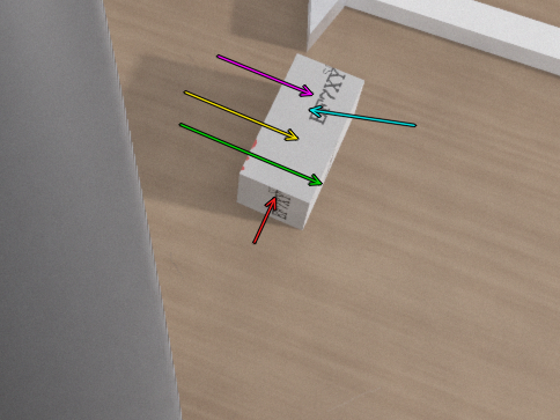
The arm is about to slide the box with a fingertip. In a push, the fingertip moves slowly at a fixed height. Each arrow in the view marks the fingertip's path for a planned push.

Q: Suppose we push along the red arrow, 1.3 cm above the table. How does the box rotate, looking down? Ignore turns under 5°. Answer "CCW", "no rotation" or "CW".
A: no rotation
